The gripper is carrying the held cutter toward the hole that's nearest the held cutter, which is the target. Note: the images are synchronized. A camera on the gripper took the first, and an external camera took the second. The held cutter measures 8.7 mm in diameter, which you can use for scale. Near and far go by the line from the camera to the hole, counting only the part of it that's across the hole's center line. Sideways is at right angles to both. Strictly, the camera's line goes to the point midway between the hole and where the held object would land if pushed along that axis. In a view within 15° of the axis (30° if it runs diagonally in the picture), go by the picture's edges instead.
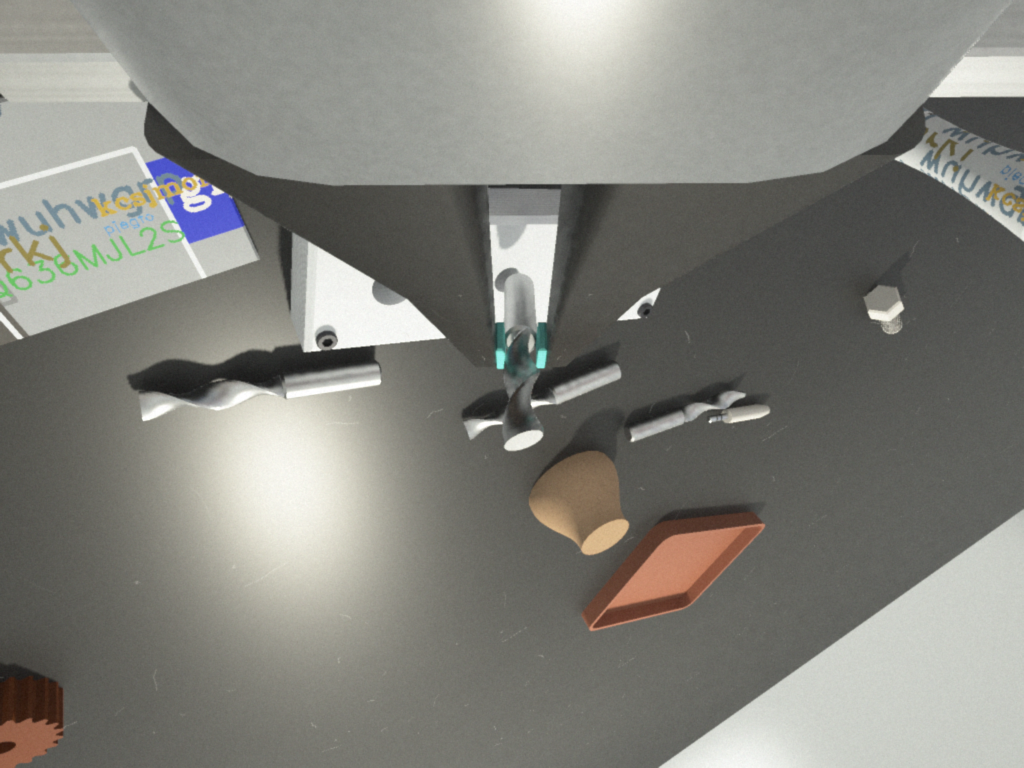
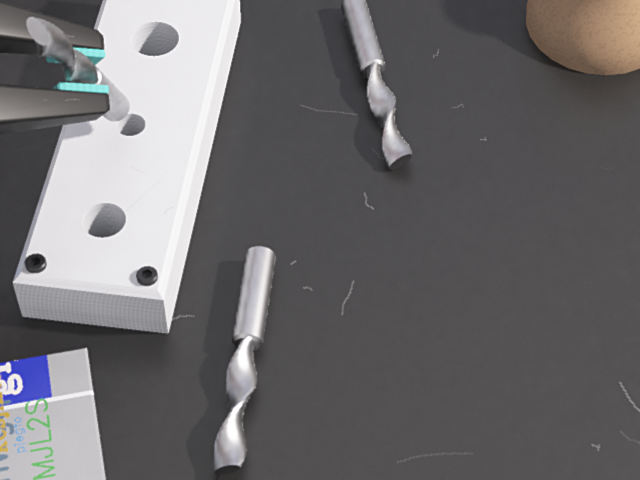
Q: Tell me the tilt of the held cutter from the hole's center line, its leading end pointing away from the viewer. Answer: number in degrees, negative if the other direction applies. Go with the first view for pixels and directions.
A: 23
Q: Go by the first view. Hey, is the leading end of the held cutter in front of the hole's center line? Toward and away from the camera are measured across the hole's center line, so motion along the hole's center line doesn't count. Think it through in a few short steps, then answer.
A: The first view: leading end at (519, 285), hole at (507, 280)
The second view: leading end at (116, 108), hole at (130, 124)
Let g be the gap along the axis, d the offset away from the first view's camera, and s the offset to the right in the first view
s ≈ 1.7 mm
In the first view it looks 3.3 mm out along the axis: 0.69 g + 0.72 d = 3.3
In the second view it looks -3.5 mm across the axis (right is positive): 0.9 d - 0.44 s = -3.5
Solving: g = 8.0 mm, d = -3.1 mm
Answer: Yes
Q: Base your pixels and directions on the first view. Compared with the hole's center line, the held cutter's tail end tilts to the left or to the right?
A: Left
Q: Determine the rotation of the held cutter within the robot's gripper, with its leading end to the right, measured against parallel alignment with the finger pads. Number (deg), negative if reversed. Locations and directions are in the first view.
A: 0
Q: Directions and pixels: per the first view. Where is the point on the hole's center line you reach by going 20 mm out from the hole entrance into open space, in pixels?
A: (537, 318)
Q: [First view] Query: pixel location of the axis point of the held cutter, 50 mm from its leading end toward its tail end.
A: (521, 382)
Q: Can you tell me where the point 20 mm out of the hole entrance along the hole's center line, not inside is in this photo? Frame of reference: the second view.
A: (124, 78)
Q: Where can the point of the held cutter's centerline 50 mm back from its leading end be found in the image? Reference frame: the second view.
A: (63, 56)
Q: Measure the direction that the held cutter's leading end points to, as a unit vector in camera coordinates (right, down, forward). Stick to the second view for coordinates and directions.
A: [0.13, 0.17, 0.98]
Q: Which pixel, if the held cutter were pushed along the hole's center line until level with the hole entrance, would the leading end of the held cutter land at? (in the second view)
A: (118, 126)
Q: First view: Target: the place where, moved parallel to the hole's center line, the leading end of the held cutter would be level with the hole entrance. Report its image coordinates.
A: (507, 270)
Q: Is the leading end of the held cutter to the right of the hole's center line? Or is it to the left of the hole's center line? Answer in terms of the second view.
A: Left
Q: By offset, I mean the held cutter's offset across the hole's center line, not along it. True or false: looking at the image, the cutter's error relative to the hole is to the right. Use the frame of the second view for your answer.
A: False
